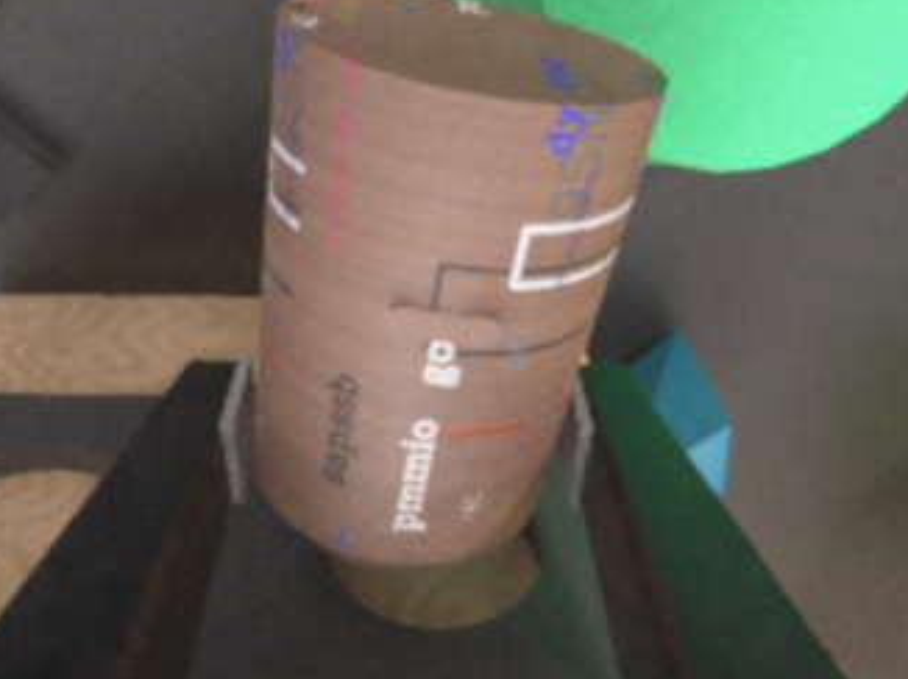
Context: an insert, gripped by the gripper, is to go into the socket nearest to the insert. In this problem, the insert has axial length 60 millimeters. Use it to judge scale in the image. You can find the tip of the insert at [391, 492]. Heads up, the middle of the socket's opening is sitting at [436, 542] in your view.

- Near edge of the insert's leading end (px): [387, 571]
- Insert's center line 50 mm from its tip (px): [457, 136]
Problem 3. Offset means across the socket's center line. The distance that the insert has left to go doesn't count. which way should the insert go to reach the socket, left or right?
right
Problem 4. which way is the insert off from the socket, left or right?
left
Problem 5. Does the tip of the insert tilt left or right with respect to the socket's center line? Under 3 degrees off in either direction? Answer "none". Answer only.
Left
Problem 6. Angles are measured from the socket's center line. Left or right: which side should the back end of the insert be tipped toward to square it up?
Left
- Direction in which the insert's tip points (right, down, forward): [-0.16, 0.81, 0.56]
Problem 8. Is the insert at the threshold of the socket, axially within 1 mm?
No
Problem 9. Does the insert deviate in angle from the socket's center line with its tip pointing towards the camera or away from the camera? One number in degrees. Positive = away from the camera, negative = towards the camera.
0
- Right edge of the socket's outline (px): [541, 543]
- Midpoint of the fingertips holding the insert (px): [407, 393]
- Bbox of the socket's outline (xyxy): [331, 472, 542, 627]
